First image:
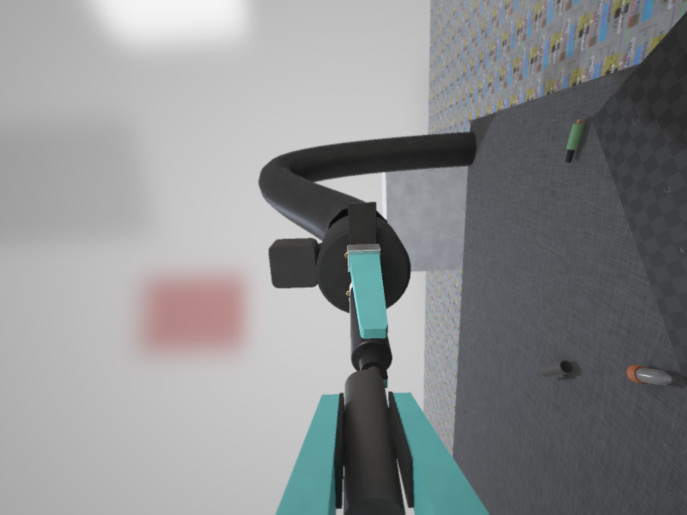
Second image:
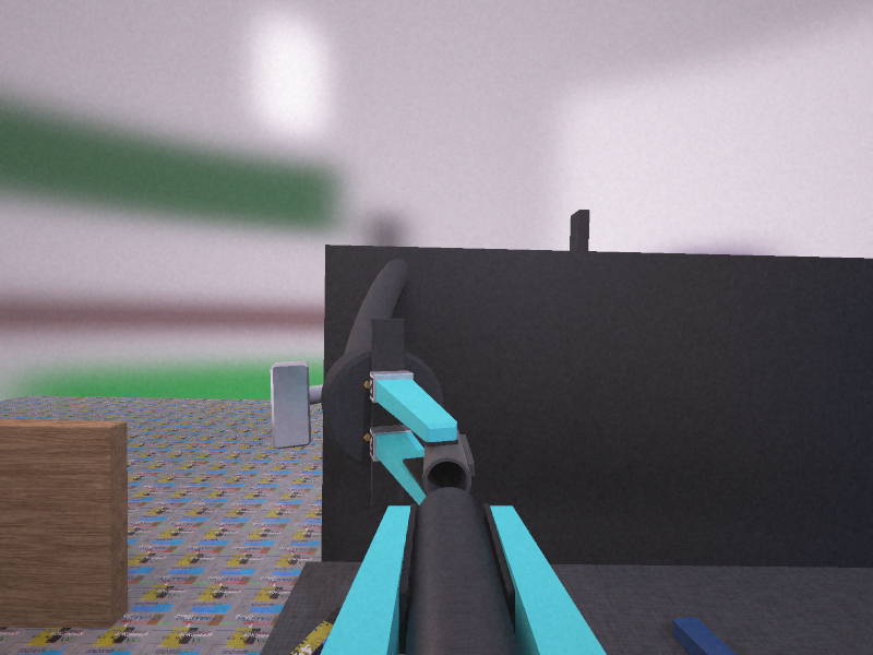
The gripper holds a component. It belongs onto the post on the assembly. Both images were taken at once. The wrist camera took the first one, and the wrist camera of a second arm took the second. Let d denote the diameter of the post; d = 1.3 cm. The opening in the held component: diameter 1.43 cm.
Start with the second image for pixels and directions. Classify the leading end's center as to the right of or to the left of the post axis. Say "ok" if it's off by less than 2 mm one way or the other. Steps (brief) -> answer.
Leading end at [447, 481], post at [447, 496]
Gap along the axis ≈ 2.1 mm
Pushed straight on, it lands at [447, 483]
Its miss has a component of 1.4 px to the right
Scale that way ≈ 2.89 px/mm
Offset = 1.4 / 2.89 = 0.5 mm
Answer: ok
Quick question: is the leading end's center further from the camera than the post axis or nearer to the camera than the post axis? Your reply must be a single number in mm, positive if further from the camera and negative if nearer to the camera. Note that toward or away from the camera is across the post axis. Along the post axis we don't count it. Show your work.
The second image: leading end at [447, 481], post at [447, 496]
The first image: leading end at [364, 386], post at [374, 382]
Let g be the gap along the axis, d the offset away from the second image's camera, and s the offset to the right in the second image
s ≈ 0.5 mm
In the second image it looks 4.9 mm out along the axis: 0.39 g - 0.92 d = 4.9
In the first image it looks 1.1 mm out along the axis: 0.63 g + 0.14 d + 0.77 s = 1.1
Solving: g = 2.1 mm, d = -4.4 mm
Answer: -4.4
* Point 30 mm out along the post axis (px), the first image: [381, 440]
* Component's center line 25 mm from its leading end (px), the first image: [368, 433]
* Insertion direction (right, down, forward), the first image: [0.01, -0.30, 0.95]
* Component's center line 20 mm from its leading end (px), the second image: [445, 462]
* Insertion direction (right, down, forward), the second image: [0.01, 0.00, -1.00]
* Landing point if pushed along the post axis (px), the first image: [364, 382]
